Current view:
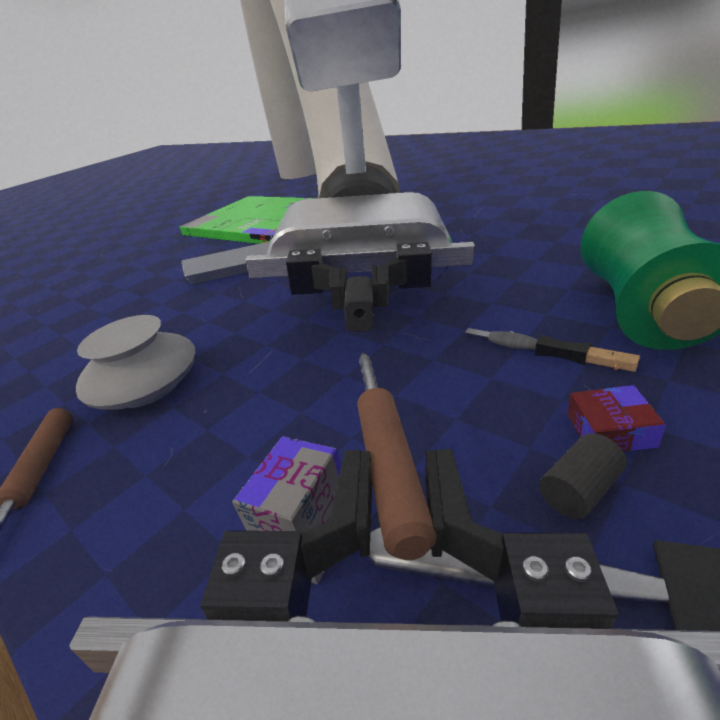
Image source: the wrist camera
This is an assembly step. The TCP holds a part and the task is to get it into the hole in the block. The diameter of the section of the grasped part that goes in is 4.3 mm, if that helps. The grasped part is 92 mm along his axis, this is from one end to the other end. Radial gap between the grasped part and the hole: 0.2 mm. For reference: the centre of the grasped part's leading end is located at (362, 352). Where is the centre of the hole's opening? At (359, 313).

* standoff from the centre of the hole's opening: 26.3 mm

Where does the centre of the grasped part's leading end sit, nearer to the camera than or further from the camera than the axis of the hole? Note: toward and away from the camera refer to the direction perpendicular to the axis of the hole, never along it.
further
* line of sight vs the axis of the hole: 28°

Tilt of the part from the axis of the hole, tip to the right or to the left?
left

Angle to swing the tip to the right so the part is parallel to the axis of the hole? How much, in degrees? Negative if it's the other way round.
+7
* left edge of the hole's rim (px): (354, 313)
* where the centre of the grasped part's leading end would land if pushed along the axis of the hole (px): (362, 320)

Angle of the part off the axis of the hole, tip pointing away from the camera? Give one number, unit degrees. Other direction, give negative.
+5

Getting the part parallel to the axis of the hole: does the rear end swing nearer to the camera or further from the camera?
further
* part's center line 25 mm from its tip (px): (371, 386)
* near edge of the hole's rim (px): (359, 309)
